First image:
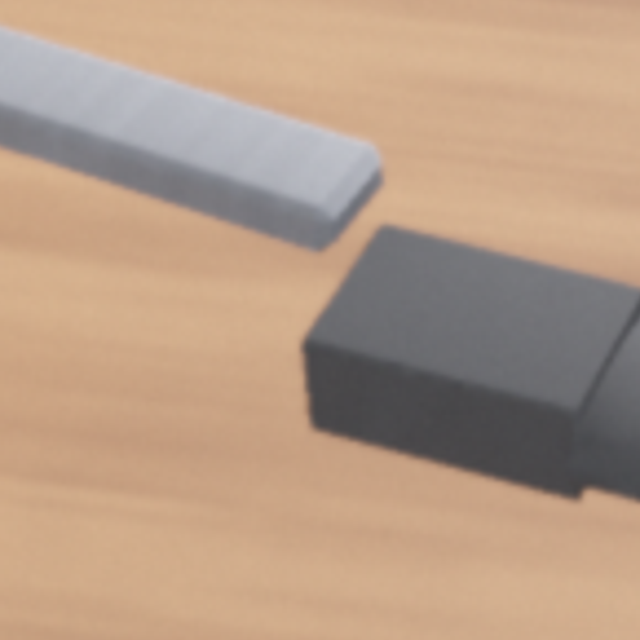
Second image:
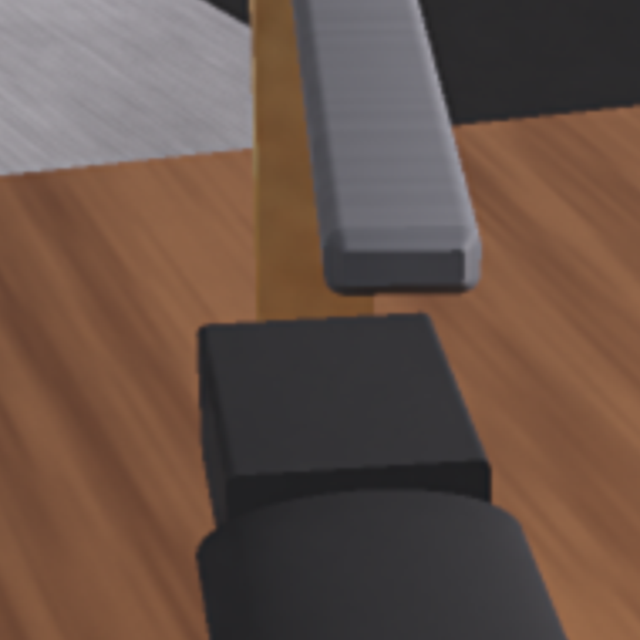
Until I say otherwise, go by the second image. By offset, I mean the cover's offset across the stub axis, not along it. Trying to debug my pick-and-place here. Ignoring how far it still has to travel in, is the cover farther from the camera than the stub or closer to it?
Farther
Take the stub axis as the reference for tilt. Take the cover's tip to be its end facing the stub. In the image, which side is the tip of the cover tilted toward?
Left
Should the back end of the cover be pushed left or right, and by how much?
Left, 4°
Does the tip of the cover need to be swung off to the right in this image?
Yes.
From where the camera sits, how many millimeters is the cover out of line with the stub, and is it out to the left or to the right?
5 mm, to the left
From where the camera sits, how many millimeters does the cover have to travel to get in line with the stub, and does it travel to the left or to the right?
5 mm, to the right
